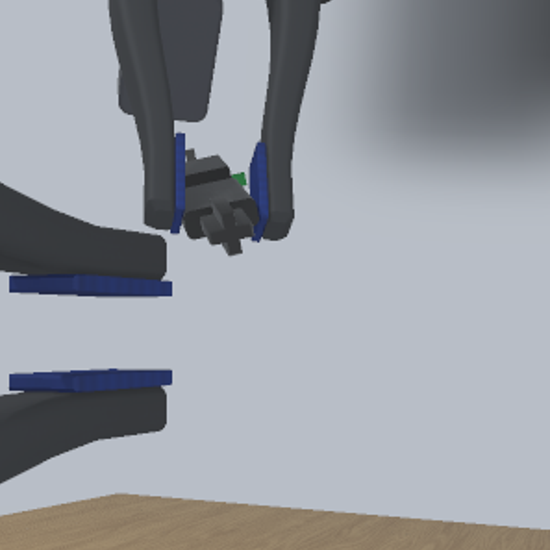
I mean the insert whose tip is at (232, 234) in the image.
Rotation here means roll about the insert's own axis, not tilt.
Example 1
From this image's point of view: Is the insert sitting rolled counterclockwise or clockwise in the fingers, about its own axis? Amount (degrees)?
counterclockwise, 18.5°
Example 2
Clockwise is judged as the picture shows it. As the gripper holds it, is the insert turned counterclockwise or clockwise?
counterclockwise
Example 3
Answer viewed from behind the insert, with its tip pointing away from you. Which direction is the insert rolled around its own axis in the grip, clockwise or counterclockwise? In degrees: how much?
clockwise, 18.5°
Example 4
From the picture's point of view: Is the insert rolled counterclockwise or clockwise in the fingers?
counterclockwise
